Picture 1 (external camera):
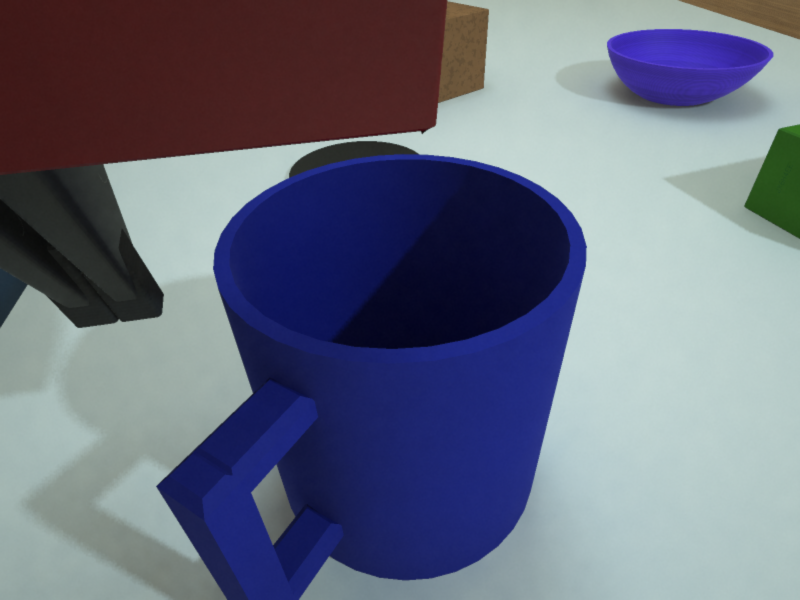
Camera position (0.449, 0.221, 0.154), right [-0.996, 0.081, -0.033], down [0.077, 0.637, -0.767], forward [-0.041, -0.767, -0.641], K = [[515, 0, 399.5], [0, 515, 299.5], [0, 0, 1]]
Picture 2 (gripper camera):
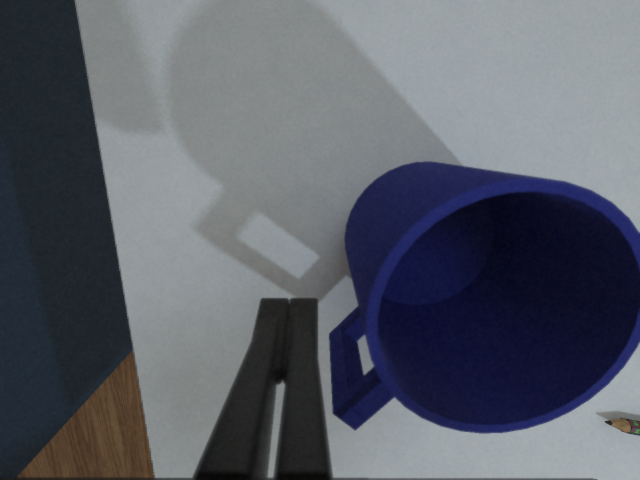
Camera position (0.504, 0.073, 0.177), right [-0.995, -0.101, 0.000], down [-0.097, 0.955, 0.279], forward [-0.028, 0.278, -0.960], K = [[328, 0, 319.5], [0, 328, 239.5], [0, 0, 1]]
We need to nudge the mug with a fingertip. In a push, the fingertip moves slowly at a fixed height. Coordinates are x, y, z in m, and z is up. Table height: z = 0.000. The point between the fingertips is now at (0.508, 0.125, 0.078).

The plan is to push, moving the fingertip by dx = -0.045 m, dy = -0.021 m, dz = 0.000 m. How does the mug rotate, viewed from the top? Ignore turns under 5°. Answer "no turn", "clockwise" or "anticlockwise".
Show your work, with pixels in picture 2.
The push goes from (289, 305) to (435, 259).
In picture 2, it goes mostly right.
The center of mass is at (434, 270). Projected to the push's height, it's at (474, 314).
The push's line passes above the center of mass.
Pushing right, above the center of mass, turns it clockwise.
Answer: clockwise

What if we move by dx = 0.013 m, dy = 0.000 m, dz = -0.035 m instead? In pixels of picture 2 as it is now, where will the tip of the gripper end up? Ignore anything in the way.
(267, 264)

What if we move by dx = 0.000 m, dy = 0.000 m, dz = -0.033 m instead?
(296, 268)
